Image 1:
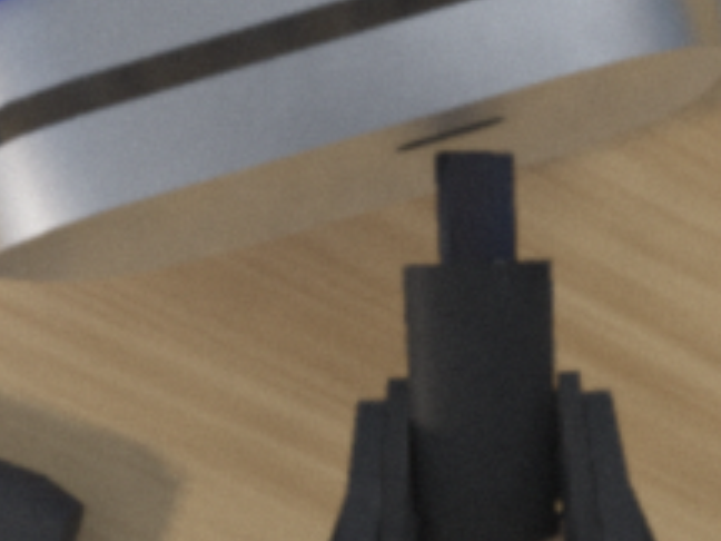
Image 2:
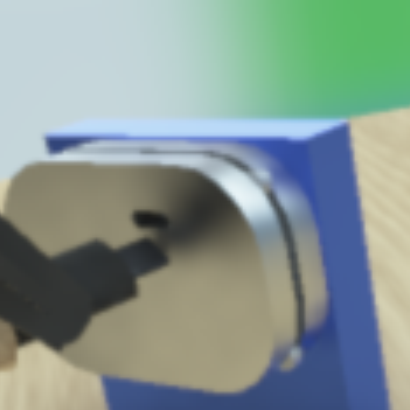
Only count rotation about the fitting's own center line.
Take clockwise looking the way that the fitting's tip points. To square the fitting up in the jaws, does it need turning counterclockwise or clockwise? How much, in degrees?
counterclockwise, 31°
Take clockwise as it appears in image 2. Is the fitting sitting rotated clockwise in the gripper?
yes
